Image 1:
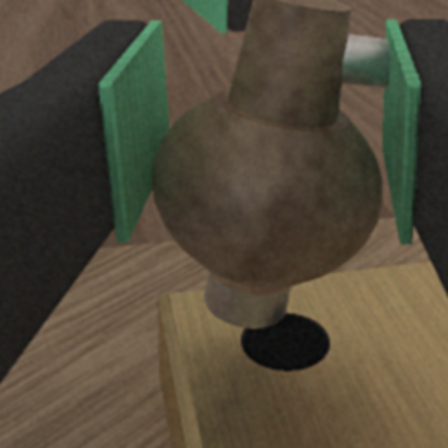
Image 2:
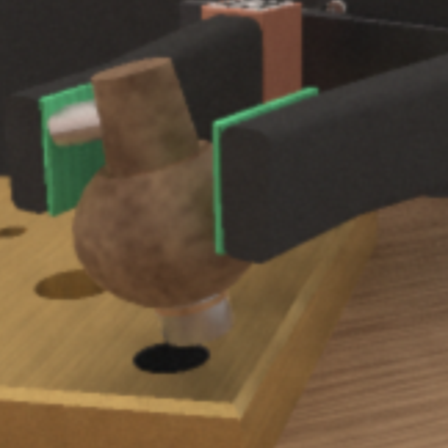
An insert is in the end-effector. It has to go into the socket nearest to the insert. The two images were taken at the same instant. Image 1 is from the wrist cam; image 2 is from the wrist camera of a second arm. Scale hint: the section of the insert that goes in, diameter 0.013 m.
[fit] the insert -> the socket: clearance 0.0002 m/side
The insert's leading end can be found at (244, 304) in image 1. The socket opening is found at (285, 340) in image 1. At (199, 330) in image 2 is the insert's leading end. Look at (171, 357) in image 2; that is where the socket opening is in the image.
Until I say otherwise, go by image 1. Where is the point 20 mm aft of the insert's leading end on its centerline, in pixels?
(267, 185)

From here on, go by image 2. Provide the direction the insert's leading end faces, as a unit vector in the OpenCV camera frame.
[0.22, 0.88, 0.43]

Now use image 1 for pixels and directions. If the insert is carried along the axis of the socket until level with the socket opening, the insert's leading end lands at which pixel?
(243, 339)

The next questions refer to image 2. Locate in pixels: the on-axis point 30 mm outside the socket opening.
(156, 199)

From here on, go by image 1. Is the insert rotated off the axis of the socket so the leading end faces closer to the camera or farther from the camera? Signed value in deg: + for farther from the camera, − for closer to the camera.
-4.8

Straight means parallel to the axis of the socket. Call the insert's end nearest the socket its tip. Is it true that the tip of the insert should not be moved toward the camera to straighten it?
Yes

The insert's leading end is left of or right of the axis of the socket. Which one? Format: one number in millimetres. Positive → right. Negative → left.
-7

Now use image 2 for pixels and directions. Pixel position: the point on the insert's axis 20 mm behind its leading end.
(171, 225)

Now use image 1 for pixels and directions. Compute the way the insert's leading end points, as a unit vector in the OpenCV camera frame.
[-0.19, 0.94, 0.27]

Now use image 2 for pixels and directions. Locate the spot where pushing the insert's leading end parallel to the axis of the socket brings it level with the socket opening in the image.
(201, 363)

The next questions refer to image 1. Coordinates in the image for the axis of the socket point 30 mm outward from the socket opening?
(295, 168)

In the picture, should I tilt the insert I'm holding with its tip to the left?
No

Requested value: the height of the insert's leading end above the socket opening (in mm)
6
